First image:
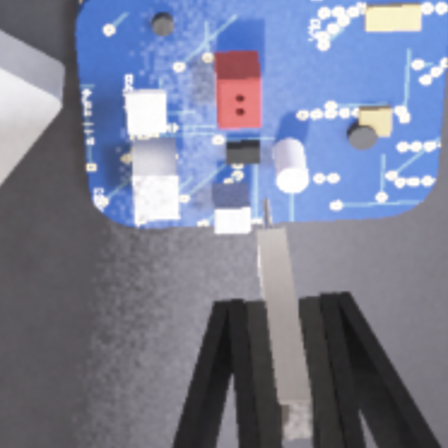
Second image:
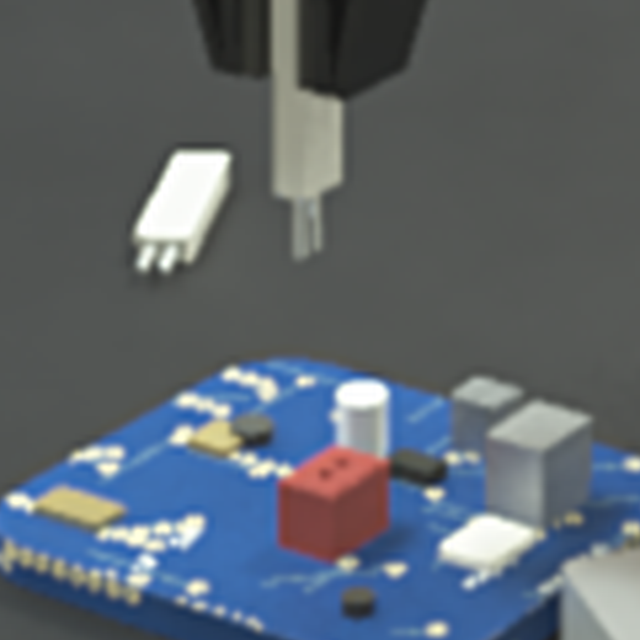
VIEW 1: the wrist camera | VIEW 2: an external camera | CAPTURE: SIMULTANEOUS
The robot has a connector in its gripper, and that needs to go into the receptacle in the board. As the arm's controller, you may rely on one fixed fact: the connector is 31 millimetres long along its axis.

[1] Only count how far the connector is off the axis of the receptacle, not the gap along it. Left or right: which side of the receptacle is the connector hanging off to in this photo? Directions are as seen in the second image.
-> left

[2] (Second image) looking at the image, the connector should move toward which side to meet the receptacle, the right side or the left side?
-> the right side

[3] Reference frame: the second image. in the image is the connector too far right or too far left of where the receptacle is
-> too far left
